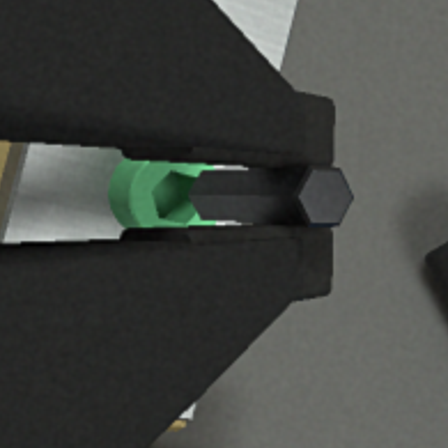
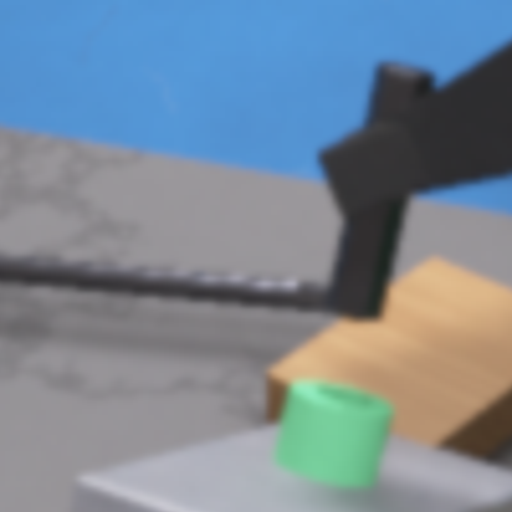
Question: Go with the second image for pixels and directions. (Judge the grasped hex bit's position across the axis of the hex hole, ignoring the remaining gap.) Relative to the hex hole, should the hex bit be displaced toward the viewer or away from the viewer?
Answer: Away from the viewer
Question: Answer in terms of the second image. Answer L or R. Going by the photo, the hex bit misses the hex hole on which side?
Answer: L
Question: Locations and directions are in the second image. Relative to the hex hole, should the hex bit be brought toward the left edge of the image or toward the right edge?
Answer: It should be brought toward the right edge.
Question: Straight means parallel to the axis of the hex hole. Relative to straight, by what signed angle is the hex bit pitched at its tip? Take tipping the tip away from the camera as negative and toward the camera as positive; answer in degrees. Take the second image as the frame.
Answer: -4°
